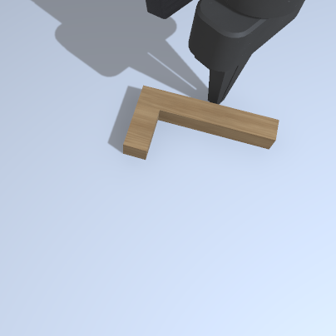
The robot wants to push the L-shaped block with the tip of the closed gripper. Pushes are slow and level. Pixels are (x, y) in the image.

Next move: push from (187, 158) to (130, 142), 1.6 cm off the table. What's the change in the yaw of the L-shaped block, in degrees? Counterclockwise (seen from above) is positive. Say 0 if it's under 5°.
-15
